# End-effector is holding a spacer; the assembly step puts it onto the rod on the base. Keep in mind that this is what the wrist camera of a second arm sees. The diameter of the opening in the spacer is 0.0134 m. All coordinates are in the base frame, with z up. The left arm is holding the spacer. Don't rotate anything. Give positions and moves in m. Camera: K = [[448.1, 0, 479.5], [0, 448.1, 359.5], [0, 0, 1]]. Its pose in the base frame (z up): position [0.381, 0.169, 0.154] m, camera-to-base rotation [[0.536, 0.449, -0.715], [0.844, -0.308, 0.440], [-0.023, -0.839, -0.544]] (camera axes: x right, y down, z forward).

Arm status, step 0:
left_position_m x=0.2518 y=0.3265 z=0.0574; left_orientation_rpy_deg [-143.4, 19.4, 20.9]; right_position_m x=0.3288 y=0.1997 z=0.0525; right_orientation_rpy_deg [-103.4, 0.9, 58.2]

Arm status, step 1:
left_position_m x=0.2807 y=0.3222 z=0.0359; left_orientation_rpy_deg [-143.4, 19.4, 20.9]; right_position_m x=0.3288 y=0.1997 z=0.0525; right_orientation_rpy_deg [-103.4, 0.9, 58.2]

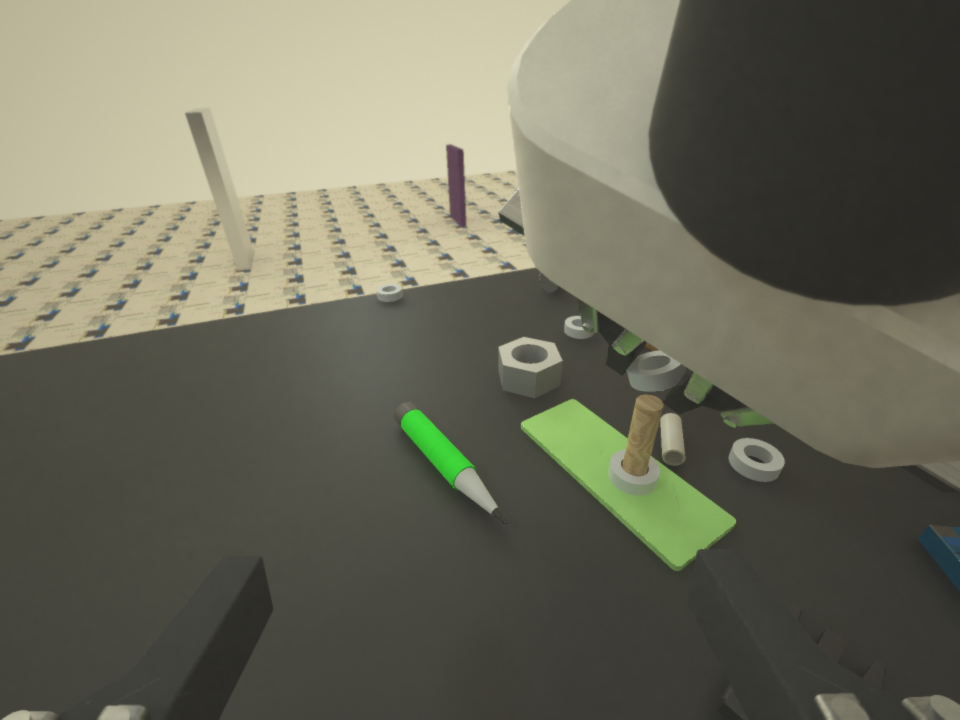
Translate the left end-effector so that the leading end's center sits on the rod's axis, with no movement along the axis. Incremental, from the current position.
x=0.0015 y=-0.0042 z=0.0000

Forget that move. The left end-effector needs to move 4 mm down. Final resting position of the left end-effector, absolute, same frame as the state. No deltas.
x=0.2807 y=0.3222 z=0.0319

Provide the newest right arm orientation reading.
[-103.4, 0.9, 58.2]

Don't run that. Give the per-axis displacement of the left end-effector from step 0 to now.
x=0.0289 y=-0.0043 z=-0.0215
